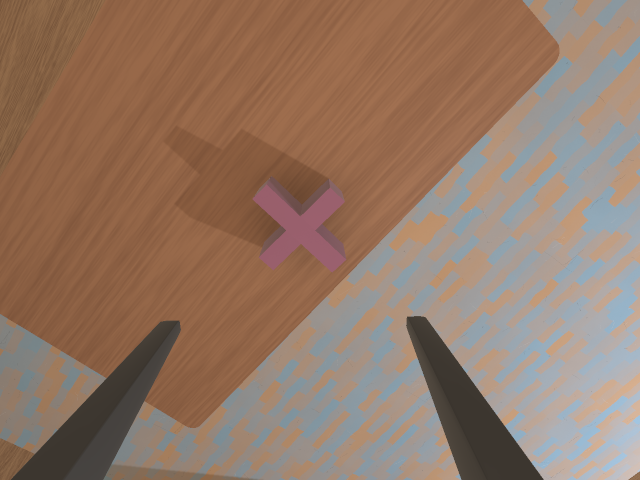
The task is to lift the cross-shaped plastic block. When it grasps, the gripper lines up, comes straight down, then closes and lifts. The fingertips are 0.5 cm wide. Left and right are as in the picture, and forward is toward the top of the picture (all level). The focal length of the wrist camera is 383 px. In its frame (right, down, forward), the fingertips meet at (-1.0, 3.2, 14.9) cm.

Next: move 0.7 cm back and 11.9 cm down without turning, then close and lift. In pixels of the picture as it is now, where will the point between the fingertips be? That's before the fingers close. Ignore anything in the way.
(303, 238)

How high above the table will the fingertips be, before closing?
3.6 cm

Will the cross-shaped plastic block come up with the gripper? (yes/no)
no

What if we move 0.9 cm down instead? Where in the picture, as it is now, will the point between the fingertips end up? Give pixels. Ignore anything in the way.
(294, 311)

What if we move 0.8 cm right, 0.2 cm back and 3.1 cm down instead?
(314, 290)
